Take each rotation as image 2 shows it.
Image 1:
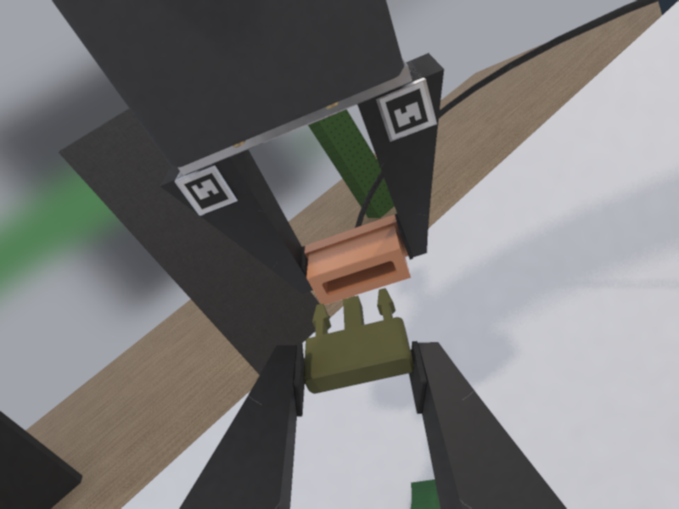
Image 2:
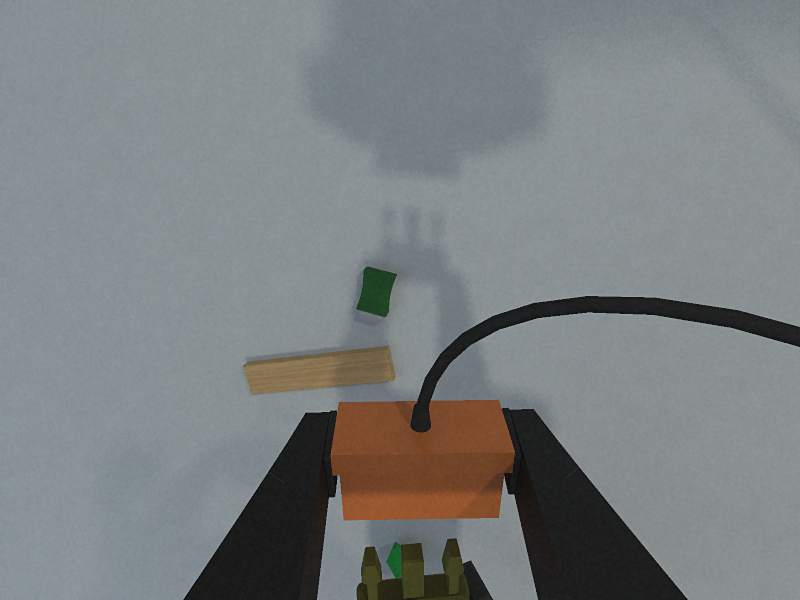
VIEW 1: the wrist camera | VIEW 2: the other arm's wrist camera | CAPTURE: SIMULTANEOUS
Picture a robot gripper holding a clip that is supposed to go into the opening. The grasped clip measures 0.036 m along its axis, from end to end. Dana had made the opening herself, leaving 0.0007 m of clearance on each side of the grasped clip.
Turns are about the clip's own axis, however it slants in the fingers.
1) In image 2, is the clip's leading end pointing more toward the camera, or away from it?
toward
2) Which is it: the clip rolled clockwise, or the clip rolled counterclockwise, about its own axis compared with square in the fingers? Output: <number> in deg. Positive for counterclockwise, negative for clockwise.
-16
